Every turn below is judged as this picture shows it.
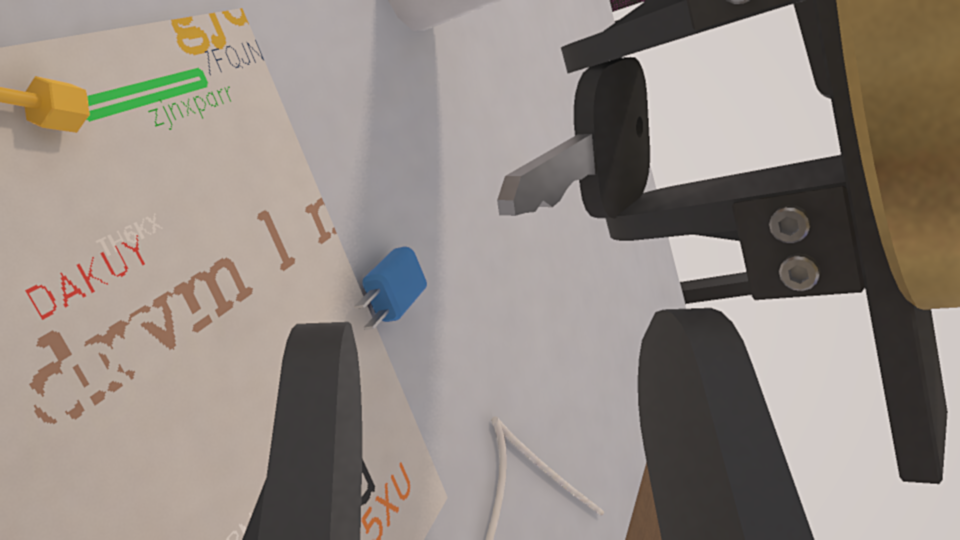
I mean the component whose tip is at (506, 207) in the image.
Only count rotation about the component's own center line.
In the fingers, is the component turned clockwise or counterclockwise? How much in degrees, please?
clockwise, 11 deg
